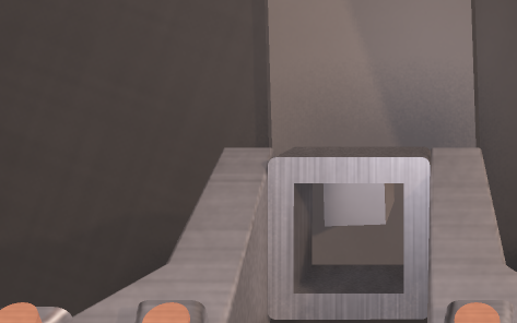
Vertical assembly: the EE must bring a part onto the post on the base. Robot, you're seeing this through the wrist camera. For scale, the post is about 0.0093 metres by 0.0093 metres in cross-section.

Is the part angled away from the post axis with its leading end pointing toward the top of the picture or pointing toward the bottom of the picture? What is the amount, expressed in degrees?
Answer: 0°

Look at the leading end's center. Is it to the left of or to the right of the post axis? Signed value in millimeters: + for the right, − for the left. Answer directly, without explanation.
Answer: 1.4

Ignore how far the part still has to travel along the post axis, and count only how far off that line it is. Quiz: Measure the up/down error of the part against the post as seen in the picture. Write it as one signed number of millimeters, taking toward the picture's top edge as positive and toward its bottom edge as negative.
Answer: -2.5 mm

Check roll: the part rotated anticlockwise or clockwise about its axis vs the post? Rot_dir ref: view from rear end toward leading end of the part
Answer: clockwise

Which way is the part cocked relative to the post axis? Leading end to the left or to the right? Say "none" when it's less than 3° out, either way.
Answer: none
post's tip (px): (354, 194)
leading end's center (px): (360, 216)
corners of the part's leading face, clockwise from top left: (289, 146), (430, 146), (430, 287), (289, 287)
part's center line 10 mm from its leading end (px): (353, 229)
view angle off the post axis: 9°
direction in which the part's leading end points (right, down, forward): [-0.01, 0.01, 1.00]

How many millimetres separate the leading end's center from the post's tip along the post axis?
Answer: Unclear from nearly end-on: probably 0 to 10 mm. A side view would settle it.
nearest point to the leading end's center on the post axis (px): (350, 199)
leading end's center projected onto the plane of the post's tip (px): (363, 211)
